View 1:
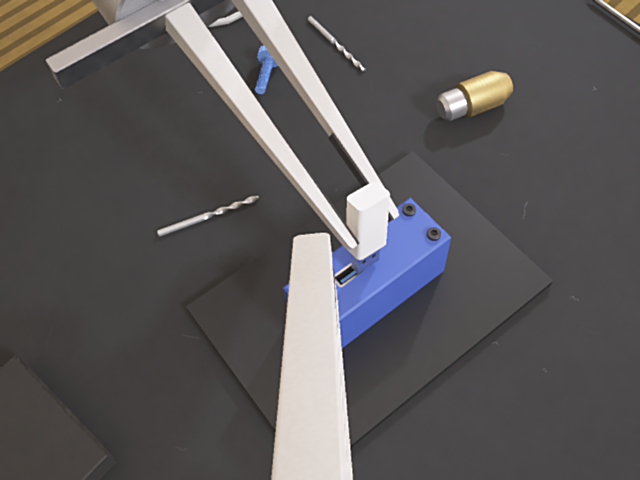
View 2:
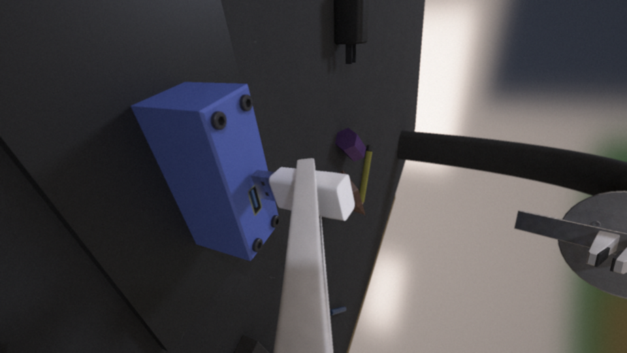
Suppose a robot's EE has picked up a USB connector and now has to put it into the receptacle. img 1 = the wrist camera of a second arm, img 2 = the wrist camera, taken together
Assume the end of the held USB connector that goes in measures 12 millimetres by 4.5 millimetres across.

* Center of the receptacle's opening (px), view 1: (348, 273)
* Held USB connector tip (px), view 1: (365, 263)
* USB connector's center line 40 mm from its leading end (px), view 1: (368, 199)
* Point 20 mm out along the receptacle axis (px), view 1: (347, 251)
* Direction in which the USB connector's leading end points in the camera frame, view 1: [0.02, 0.64, 0.77]
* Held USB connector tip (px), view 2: (258, 184)
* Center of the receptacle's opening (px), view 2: (255, 200)
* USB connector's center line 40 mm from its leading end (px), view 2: (341, 197)
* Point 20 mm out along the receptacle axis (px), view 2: (295, 208)
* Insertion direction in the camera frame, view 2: [-0.91, -0.15, 0.39]
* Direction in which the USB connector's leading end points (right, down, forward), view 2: [-0.83, -0.10, 0.55]
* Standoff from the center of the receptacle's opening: 2.5 mm
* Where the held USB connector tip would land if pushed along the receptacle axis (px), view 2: (253, 183)
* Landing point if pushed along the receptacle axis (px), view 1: (365, 266)
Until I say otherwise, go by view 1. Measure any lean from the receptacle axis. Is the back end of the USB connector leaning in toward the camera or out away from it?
away
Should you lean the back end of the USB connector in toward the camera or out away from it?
toward
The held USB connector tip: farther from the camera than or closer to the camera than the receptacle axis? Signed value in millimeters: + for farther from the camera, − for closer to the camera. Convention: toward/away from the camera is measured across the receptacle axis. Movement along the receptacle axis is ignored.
3.2
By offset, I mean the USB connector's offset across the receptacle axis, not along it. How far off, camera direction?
3.2 mm too far from the camera.
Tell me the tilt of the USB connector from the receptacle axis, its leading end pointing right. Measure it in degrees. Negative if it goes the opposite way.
-2.1
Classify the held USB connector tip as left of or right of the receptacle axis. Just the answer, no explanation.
Right
